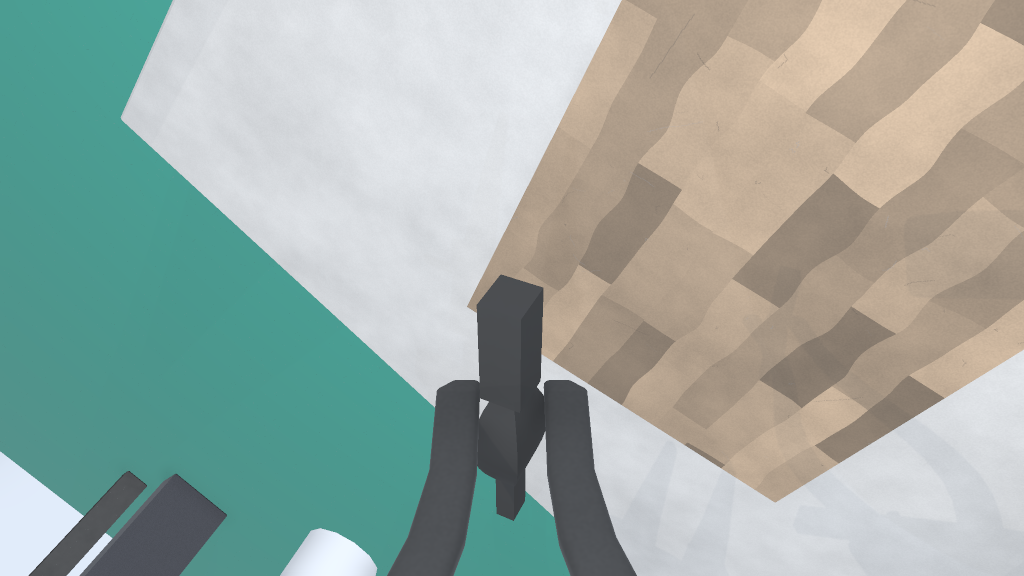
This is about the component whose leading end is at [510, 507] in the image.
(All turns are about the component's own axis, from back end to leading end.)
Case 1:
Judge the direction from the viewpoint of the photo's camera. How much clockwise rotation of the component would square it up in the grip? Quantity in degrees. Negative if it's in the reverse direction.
-26
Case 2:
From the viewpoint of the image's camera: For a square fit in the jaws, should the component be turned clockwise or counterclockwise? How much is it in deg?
26 degrees counterclockwise
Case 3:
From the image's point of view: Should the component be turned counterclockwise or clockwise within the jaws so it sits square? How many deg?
26 degrees counterclockwise
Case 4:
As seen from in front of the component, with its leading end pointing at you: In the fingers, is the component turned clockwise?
No
